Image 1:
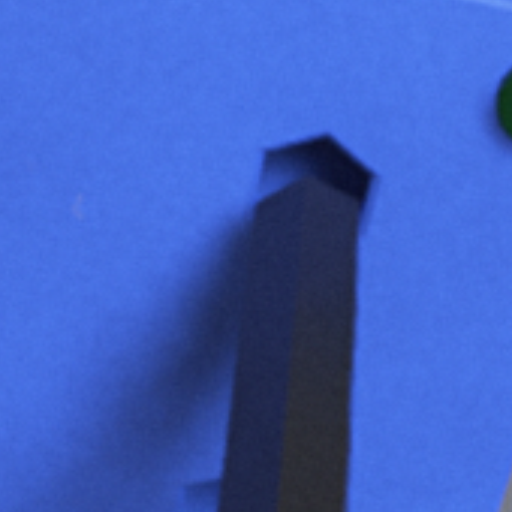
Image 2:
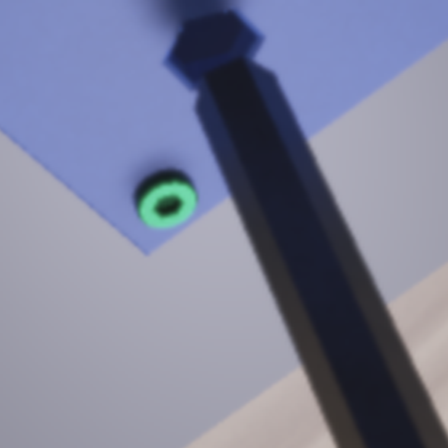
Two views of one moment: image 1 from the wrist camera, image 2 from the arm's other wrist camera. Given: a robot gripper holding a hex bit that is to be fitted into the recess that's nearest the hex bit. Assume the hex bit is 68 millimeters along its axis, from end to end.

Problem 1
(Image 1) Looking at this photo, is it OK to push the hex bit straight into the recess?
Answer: Not yet. Roll the hex bit 14° clockwise, as seen from its tail end. Then slide it straight in.
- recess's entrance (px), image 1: (311, 196)
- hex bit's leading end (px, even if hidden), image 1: (308, 225)
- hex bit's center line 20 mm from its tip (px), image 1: (294, 393)
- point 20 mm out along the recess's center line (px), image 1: (298, 356)
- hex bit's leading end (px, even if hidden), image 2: (232, 86)
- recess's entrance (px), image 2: (213, 50)
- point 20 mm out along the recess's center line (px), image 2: (288, 216)
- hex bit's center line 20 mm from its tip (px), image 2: (310, 260)
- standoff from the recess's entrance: 4.6 mm
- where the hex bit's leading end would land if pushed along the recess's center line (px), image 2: (216, 51)
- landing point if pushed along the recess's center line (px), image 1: (311, 191)
